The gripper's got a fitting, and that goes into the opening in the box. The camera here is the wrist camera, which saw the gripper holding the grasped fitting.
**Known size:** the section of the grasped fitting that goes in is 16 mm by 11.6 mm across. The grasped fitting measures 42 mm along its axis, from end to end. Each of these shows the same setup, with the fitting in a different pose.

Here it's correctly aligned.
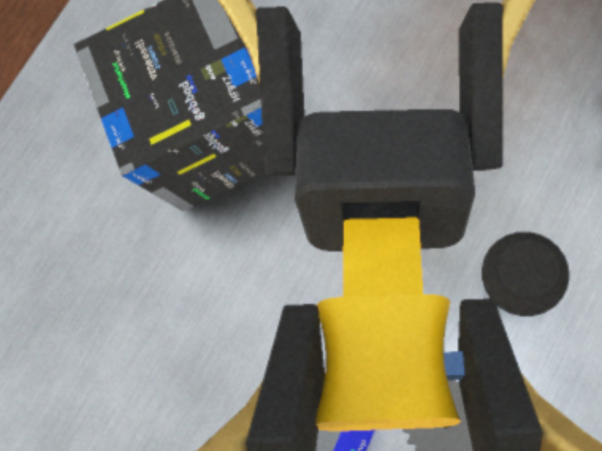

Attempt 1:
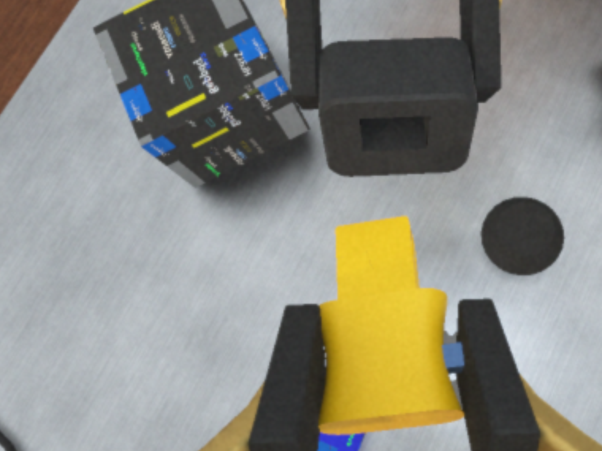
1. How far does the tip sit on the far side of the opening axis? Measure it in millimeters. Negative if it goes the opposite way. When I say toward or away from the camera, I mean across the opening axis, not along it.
-2.1

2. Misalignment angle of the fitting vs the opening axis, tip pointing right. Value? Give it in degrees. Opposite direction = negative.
-1

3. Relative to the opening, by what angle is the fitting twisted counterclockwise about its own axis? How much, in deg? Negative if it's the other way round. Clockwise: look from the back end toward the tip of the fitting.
9

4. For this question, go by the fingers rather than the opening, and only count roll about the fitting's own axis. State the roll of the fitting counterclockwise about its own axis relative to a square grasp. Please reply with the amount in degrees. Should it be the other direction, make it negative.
9
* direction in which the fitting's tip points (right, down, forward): [-0.08, -0.87, 0.48]
